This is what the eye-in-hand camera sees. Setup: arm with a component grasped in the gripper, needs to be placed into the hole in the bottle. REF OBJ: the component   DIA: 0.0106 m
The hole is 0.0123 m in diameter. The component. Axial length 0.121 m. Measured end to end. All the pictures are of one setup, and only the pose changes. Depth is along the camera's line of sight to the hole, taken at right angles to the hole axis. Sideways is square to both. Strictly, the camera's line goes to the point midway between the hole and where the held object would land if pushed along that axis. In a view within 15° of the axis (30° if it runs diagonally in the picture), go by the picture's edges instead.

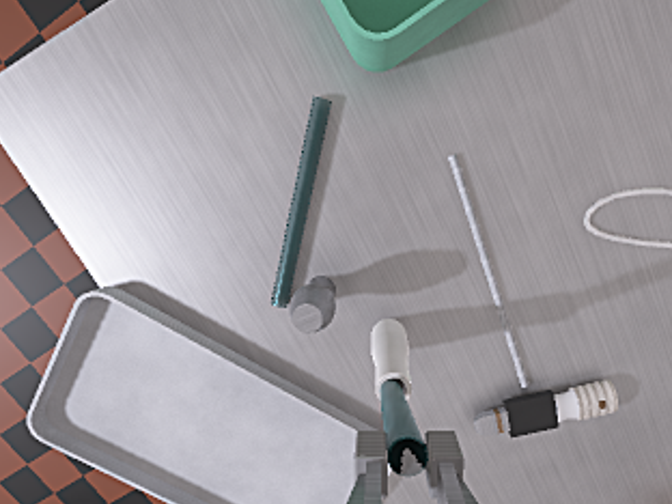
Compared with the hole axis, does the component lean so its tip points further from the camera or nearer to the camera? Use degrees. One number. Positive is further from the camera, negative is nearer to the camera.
14
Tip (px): (390, 391)
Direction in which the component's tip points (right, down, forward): [-0.01, -0.10, 1.00]

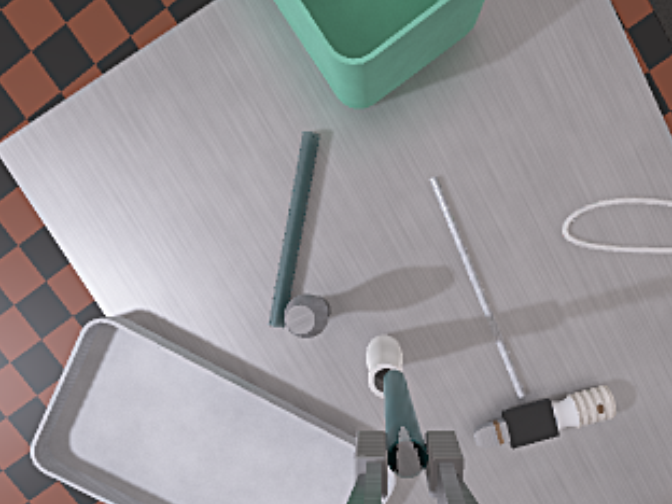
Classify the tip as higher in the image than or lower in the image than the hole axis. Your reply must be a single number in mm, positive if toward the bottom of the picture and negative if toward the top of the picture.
-1.4
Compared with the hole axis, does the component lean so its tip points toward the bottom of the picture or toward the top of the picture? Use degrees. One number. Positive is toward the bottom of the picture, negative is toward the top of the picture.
2
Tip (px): (394, 380)
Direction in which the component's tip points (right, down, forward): [0.01, -0.15, 0.99]

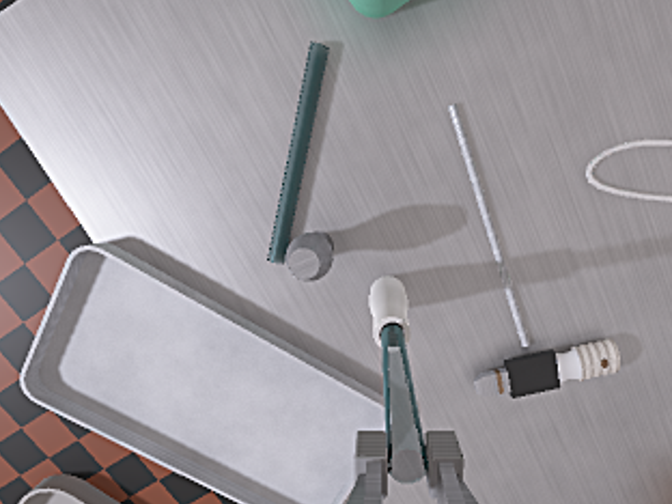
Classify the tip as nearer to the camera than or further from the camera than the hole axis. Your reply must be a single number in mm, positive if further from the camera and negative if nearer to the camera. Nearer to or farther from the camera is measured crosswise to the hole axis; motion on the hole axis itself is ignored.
0.0
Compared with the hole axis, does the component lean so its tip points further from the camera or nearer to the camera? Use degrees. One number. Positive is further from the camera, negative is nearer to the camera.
0
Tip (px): (392, 335)
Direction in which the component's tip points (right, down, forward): [0.00, -0.33, 0.94]

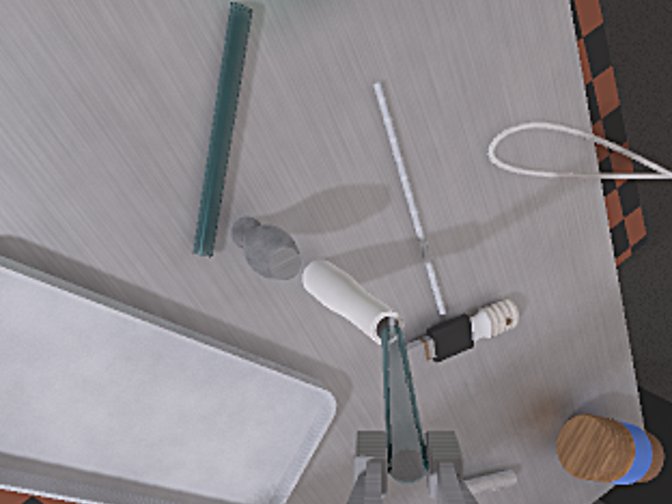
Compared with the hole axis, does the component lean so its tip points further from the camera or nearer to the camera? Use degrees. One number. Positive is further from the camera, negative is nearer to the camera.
23
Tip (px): (392, 335)
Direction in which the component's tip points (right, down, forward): [0.00, -0.33, 0.94]

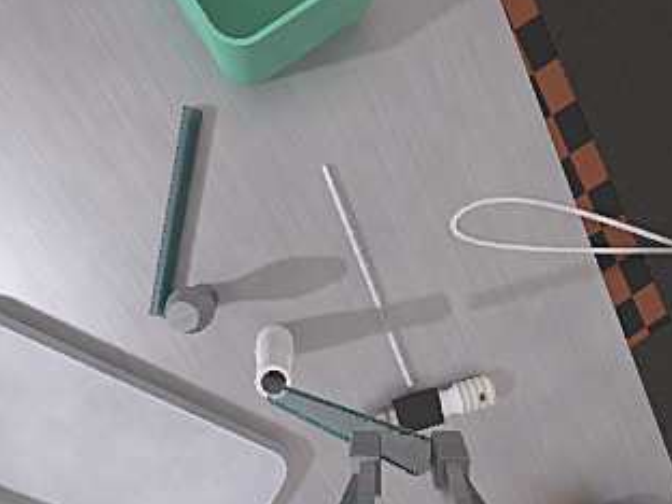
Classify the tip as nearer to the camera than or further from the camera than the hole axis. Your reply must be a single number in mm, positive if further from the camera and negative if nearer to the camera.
1.2
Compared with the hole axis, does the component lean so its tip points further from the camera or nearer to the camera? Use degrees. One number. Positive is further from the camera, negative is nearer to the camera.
10
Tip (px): (278, 395)
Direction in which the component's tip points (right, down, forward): [-0.46, -0.09, 0.88]

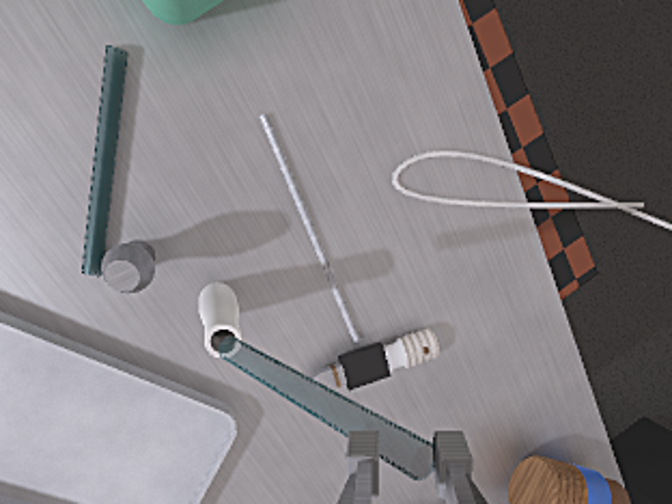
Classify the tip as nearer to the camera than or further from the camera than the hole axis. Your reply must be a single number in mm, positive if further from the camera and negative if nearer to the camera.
-5.2
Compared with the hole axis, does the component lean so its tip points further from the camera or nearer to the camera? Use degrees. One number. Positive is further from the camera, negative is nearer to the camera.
-1
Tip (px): (230, 349)
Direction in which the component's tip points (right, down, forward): [-0.61, -0.27, 0.74]
